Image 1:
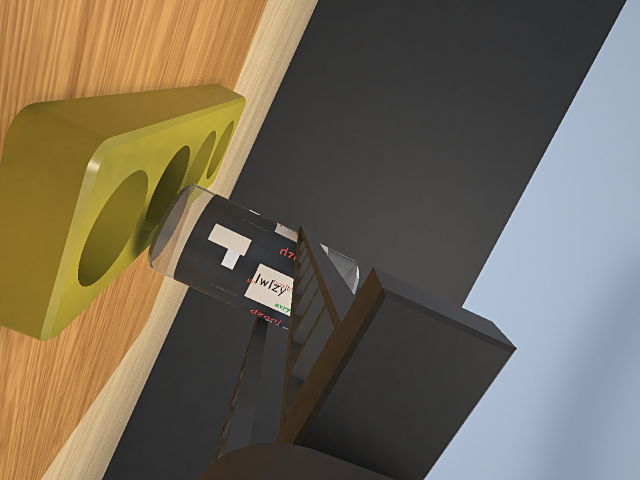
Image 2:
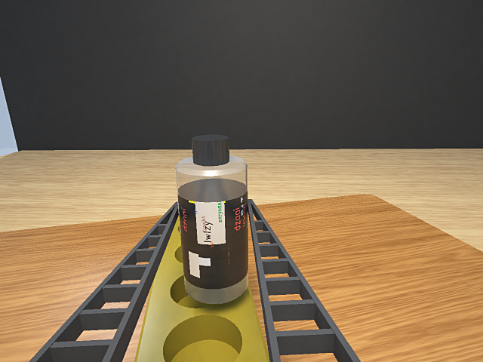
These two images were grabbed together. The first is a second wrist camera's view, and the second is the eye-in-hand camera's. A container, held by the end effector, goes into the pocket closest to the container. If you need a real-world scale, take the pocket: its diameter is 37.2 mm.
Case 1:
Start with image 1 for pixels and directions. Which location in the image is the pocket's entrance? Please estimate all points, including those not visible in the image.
(168, 189)
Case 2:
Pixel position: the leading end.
(169, 224)
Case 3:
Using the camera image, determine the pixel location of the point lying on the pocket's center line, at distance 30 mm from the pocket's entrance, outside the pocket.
(239, 221)
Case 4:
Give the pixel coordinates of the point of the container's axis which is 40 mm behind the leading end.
(265, 268)
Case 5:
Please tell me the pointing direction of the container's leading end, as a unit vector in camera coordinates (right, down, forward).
[-0.89, -0.43, -0.15]
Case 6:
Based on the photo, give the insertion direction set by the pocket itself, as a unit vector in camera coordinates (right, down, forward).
[-0.90, -0.41, -0.16]
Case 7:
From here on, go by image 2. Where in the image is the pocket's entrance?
(201, 287)
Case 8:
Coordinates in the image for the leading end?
(216, 284)
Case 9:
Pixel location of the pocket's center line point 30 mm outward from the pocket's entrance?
(198, 242)
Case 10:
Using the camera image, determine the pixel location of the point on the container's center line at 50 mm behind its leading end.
(213, 204)
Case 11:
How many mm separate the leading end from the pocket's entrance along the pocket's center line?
6.8 mm
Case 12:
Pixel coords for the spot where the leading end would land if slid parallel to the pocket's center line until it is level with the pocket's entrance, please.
(217, 294)
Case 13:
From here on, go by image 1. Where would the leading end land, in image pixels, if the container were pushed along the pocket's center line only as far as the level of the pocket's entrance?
(152, 216)
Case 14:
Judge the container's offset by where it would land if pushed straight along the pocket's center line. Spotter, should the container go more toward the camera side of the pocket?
No
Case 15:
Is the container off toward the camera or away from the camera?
toward the camera
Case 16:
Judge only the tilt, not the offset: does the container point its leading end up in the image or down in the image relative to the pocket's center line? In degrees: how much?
up, 1°
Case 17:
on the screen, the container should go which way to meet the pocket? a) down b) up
b
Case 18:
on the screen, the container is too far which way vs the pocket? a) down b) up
a
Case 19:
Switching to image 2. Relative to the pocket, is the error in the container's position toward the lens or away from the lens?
Toward the lens
